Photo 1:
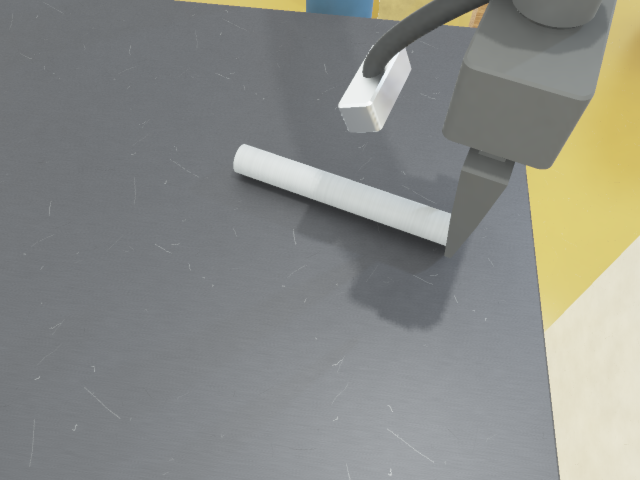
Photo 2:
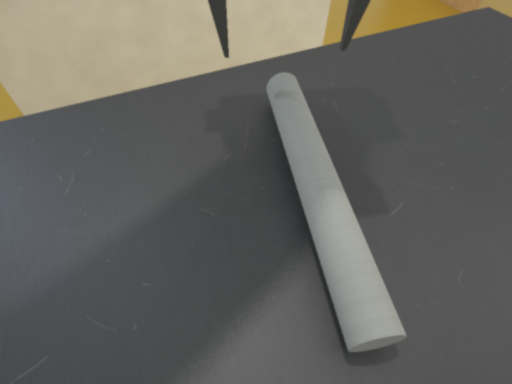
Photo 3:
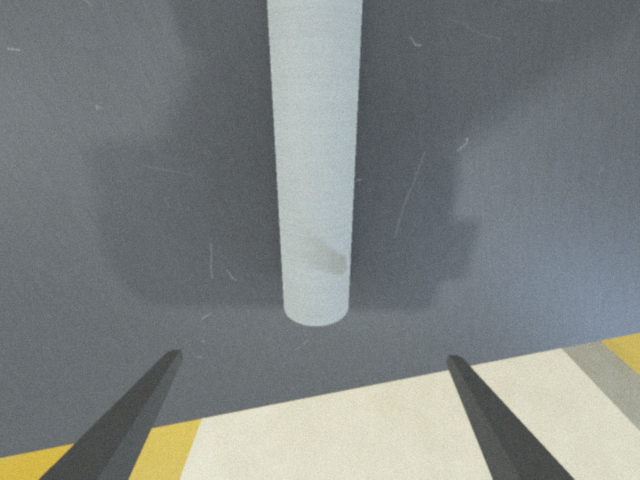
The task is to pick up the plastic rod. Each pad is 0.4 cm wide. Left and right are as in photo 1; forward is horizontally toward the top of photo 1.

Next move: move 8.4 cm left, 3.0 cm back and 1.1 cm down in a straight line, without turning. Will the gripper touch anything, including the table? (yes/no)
no
